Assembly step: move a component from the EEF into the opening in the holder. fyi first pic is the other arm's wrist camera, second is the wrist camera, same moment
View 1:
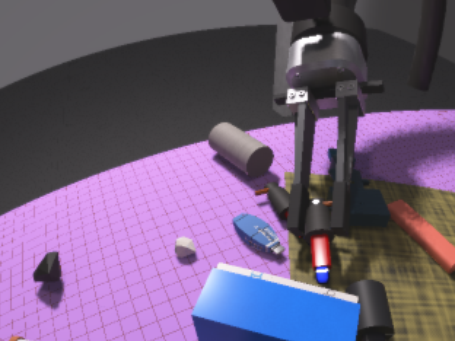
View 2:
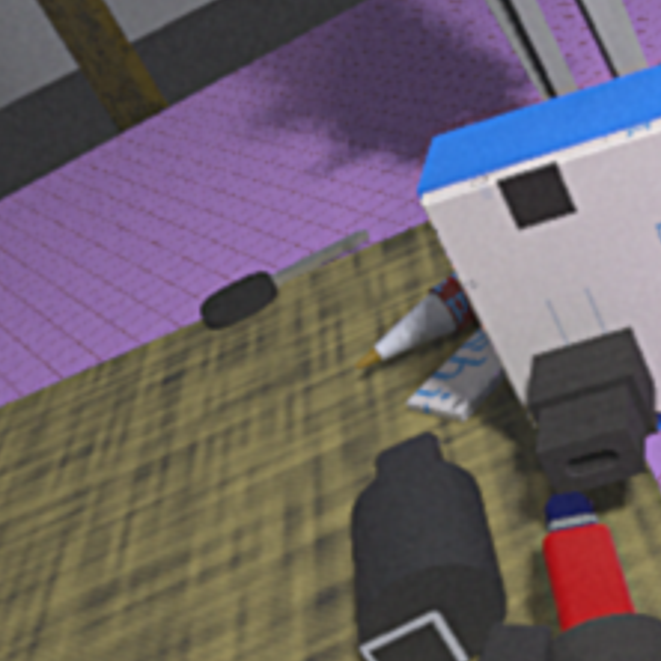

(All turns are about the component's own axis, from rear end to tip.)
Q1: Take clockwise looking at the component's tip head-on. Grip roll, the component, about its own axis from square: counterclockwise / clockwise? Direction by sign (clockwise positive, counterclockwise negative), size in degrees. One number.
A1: 6
